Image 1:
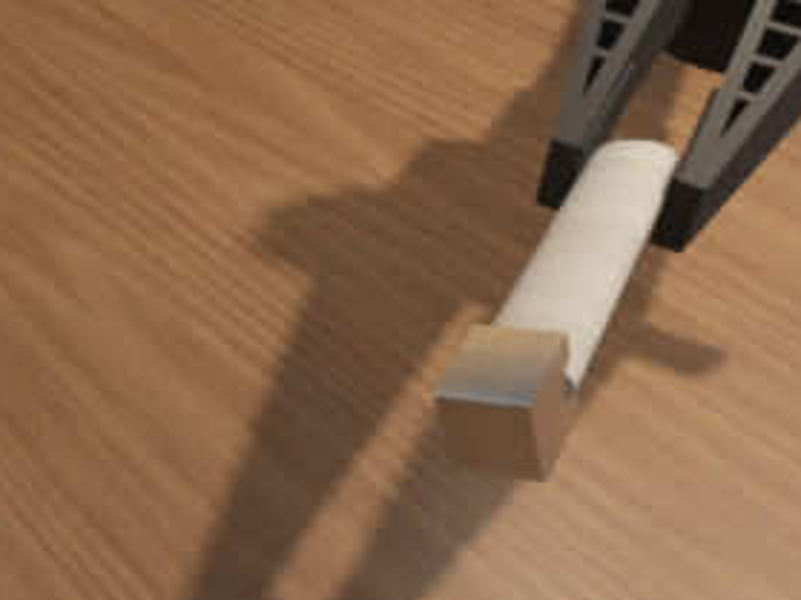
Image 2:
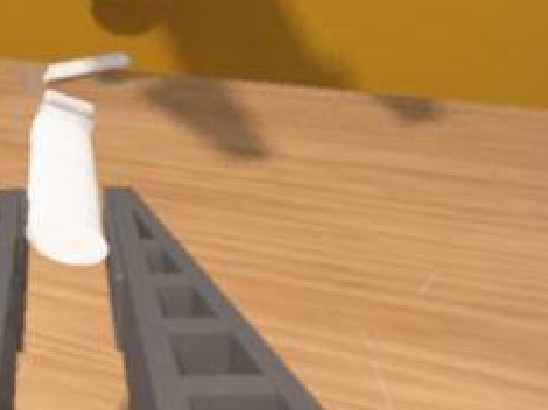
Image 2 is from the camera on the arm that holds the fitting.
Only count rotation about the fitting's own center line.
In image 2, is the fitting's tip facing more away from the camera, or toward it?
away
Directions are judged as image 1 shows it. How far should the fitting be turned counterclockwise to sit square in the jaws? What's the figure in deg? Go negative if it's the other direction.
-21.3
